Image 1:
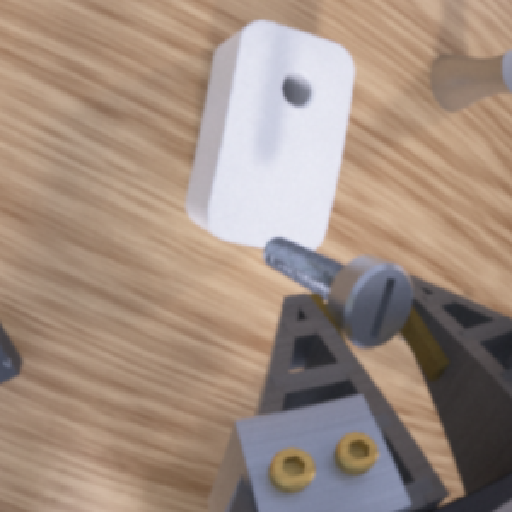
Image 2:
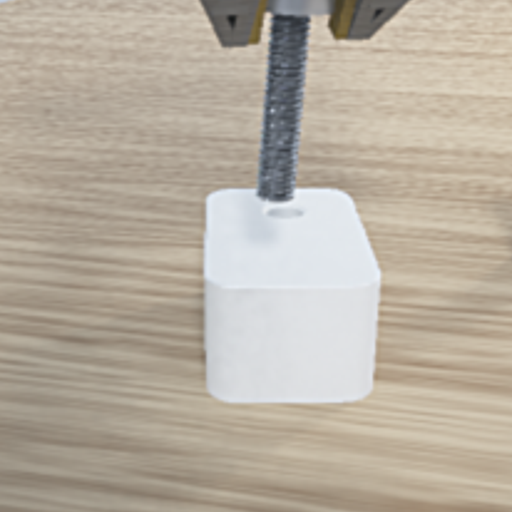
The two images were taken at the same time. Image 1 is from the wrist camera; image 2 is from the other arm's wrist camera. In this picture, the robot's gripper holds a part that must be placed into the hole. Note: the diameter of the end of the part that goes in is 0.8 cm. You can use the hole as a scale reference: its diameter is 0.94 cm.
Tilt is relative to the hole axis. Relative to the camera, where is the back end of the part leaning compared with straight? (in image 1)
Away from the camera
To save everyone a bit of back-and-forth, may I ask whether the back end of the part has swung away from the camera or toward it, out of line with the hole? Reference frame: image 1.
Away
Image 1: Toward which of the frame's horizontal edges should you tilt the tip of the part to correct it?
Toward the bottom edge
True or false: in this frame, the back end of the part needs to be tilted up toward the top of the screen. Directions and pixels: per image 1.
True
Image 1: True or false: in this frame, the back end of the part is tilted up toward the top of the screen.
False
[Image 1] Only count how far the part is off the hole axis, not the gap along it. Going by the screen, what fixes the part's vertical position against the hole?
Bring it higher
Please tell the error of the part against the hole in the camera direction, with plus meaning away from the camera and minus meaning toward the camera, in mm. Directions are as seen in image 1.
-11.5 mm
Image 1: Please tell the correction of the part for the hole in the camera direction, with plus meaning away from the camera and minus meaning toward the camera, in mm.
+11.5 mm
